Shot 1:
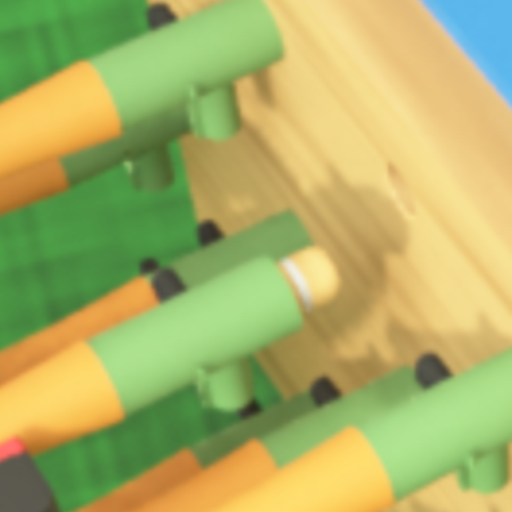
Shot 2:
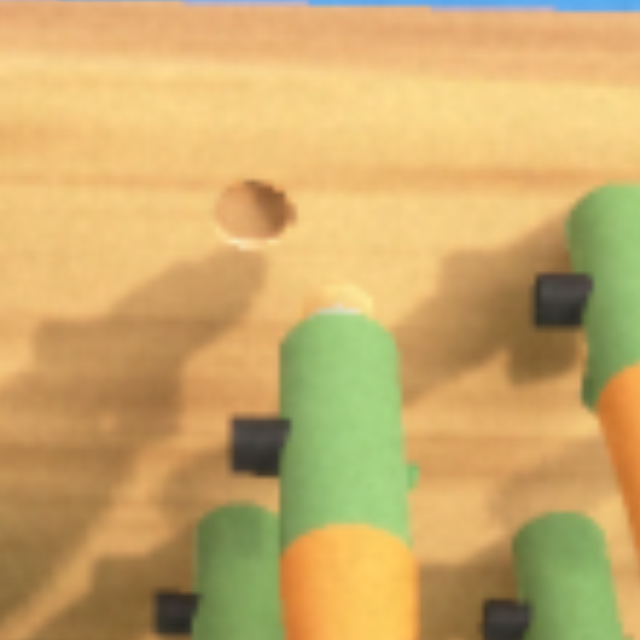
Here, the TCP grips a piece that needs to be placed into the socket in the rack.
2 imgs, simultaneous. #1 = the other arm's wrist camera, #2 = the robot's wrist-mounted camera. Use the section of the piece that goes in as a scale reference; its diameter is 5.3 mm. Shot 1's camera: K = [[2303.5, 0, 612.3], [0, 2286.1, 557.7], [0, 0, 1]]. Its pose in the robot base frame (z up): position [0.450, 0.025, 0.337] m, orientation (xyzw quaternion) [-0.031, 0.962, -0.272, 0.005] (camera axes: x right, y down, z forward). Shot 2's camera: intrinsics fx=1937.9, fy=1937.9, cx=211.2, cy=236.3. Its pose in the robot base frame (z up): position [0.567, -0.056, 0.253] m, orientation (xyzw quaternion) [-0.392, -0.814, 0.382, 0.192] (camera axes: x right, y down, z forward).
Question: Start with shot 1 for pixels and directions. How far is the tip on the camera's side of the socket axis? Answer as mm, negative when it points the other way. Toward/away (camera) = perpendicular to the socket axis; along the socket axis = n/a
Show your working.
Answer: Shot 1: tip at (328, 269), socket at (399, 191)
Shot 2: tip at (335, 304), socket at (252, 215)
Let g be the gap along the axis, d the offset away from shot 1's camera, and s the offset downward in shot 1
s ≈ 3.8 mm
In shot 1 it looks 9.3 mm out along the axis: 0.96 g + 0.29 d = 9.3
In shot 2 it looks 5.7 mm across the axis (right is positive): -0.62 d + 0.78 s = 5.7
Solving: g = 11.0 mm, d = -4.4 mm
Answer: 4.4
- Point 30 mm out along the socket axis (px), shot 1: (122, 324)
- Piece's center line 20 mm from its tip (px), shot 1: (138, 362)
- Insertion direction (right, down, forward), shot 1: [0.84, -0.46, 0.29]
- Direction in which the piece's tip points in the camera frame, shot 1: [0.84, -0.46, 0.29]
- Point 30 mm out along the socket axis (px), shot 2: (249, 523)
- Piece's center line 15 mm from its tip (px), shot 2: (342, 464)
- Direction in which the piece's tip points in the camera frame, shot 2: [0.02, -0.63, 0.77]
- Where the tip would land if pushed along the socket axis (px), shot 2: (331, 204)
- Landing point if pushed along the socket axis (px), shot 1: (429, 220)
